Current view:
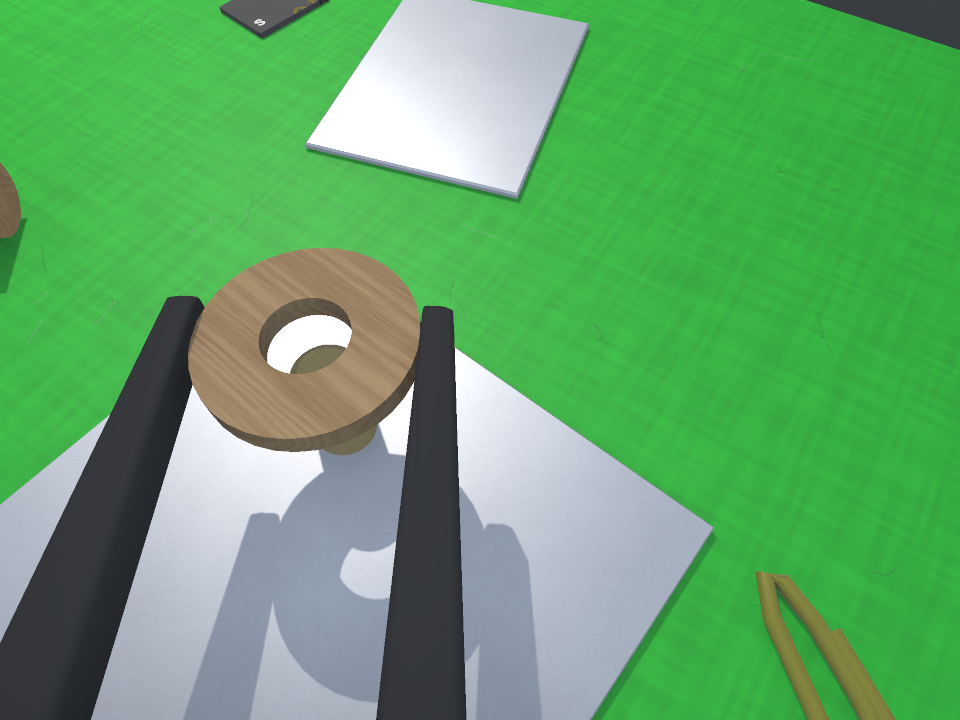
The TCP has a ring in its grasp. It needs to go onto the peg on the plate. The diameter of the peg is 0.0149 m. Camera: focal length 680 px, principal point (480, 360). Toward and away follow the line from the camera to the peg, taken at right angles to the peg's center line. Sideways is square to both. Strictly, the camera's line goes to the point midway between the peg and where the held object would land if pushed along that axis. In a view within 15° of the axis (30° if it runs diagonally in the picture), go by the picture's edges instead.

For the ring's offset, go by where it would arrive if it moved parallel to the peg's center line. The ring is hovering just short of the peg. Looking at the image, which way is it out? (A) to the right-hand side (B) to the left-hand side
B

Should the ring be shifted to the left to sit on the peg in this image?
No

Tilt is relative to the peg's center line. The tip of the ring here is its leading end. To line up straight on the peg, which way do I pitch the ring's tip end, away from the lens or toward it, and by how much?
Away from the lens, 2°

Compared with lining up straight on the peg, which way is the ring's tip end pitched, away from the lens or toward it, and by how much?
Toward the lens, 2°
